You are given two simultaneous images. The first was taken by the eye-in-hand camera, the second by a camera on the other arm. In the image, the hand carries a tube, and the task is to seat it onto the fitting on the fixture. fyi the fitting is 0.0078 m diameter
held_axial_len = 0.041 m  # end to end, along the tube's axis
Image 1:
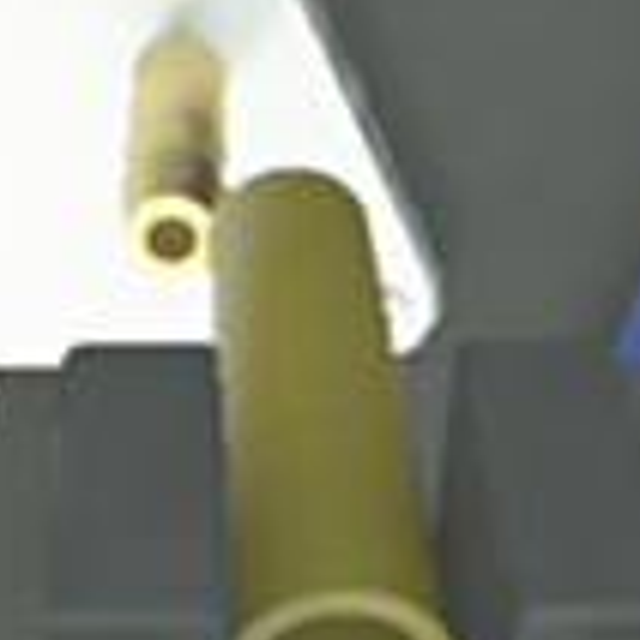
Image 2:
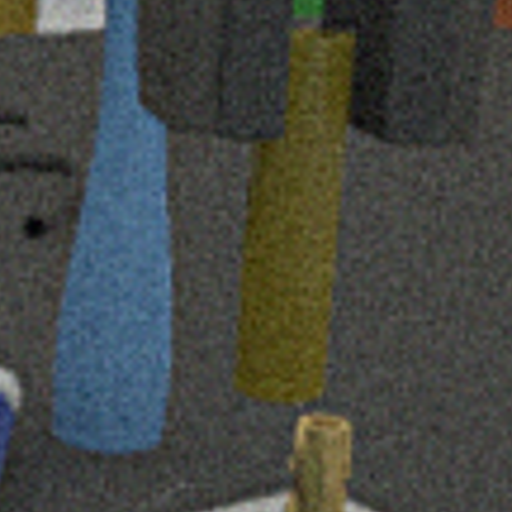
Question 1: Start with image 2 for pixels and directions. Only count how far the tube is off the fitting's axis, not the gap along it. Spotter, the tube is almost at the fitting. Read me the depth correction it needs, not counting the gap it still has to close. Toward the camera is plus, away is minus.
-5.5 mm
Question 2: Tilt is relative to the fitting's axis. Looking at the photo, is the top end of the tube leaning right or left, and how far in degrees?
Left, 2°
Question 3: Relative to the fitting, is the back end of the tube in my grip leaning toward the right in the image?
No
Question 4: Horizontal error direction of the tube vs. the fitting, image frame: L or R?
L
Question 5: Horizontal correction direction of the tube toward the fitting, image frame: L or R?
R
